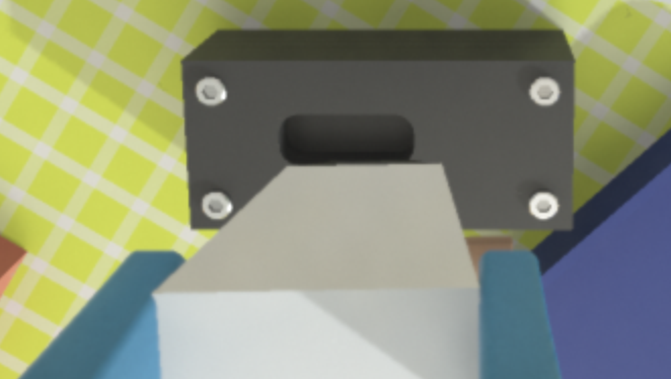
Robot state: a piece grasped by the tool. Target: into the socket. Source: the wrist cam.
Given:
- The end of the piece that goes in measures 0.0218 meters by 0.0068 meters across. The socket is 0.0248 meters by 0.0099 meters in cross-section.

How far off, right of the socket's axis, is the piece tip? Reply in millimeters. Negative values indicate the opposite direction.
5.7
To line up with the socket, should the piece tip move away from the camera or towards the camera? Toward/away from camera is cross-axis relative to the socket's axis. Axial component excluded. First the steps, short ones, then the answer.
Tip at (371, 176), socket at (346, 140)
Gap along the axis ≈ 35.1 mm
Pushed straight in, it lands at (394, 99)
Its miss has a component of 54.1 px towards the camera
Scale that way ≈ 5.23 px/mm
Offset = 54.1 / 5.23 = 10.3 mm
So: away
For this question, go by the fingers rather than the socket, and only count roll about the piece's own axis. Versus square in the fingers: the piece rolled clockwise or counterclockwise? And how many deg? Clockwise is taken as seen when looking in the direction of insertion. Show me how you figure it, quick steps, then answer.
Across its tip, its midline runs from (320, 177) to (423, 175)
Square in the fingers, that would run from (320, 176) to (423, 176)
So it's rolled about 1° counterclockwise
So: counterclockwise, 1°
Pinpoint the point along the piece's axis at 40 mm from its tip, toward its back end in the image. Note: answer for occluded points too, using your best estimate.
(324, 335)
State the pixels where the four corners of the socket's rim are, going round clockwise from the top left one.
(278, 114), (413, 114), (414, 165), (280, 165)
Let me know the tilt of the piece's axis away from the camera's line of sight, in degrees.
24°
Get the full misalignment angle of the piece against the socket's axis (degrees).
0°
